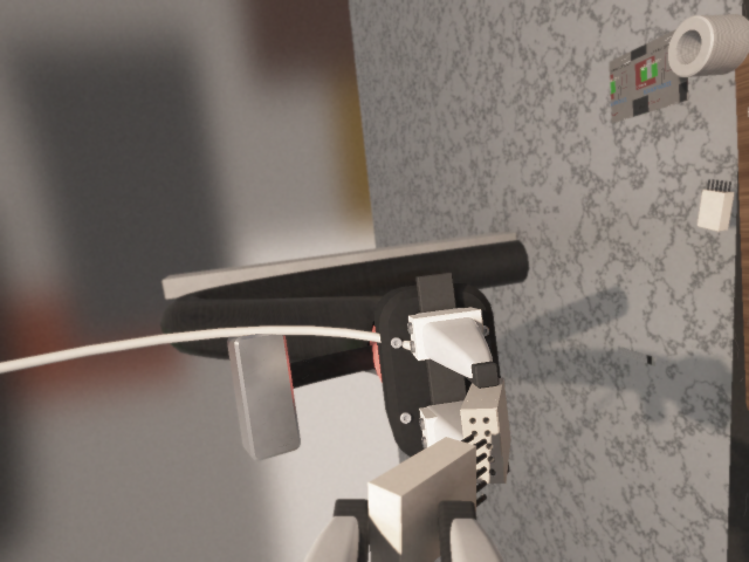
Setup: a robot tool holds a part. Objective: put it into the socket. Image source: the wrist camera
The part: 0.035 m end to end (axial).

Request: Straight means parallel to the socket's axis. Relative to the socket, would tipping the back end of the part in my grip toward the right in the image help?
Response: Yes
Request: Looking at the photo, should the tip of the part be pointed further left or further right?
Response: It should be pointed further left.
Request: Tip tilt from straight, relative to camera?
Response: 9° toward the camera.
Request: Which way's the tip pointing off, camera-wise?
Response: Toward the camera.
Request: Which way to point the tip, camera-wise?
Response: Away from the camera.
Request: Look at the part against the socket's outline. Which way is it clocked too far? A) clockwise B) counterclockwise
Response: A
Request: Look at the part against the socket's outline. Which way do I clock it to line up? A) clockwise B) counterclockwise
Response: B
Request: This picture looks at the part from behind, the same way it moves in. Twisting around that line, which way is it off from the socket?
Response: Clockwise.
